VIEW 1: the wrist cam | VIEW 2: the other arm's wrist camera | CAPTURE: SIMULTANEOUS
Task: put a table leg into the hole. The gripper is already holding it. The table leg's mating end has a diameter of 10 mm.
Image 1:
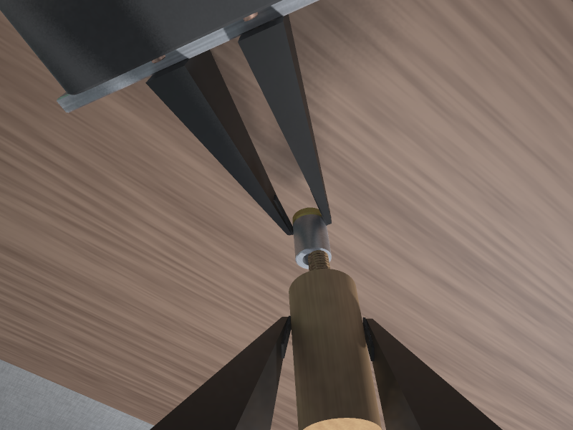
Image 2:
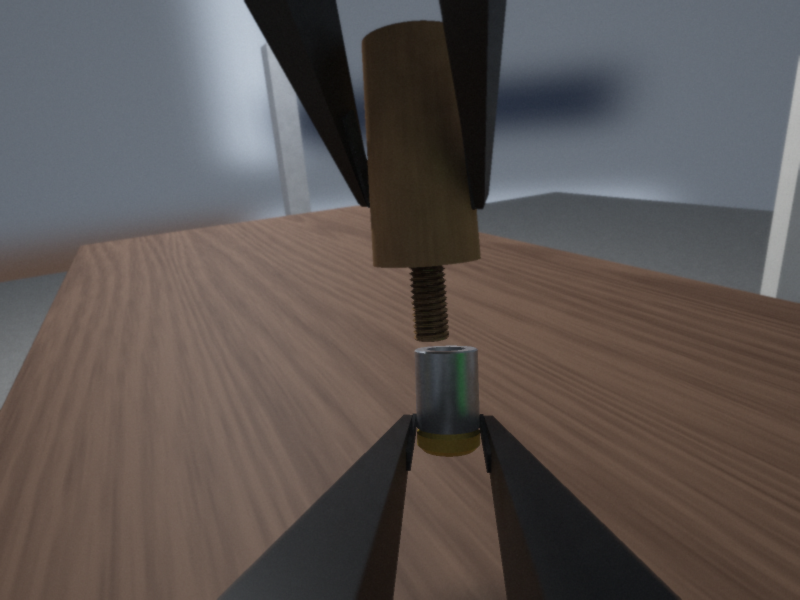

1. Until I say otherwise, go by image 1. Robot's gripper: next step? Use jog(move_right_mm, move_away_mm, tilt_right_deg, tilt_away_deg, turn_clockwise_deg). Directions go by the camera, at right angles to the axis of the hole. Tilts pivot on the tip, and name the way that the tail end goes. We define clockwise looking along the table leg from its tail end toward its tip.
jog(-2.2, 6.4, 0, 9, 0)

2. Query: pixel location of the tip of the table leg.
(318, 257)

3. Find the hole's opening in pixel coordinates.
(313, 259)

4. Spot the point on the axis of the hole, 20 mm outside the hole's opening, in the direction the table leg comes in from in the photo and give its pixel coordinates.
(317, 295)

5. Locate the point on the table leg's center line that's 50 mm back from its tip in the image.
(330, 355)

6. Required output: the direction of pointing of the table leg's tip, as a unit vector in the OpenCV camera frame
[-0.02, -0.61, 0.79]

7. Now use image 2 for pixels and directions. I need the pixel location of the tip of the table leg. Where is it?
(431, 337)

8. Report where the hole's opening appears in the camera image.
(445, 348)

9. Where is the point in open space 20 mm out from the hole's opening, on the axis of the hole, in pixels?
(444, 278)

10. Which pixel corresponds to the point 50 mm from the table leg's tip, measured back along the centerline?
(418, 149)

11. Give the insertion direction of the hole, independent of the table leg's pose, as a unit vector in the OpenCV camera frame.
[0.03, 1.00, 0.01]

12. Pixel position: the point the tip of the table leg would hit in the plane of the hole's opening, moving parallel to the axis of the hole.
(432, 351)

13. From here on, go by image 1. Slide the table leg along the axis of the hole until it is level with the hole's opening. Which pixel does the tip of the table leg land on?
(317, 250)

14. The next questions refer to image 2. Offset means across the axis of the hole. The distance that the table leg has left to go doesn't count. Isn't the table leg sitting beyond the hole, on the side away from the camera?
No
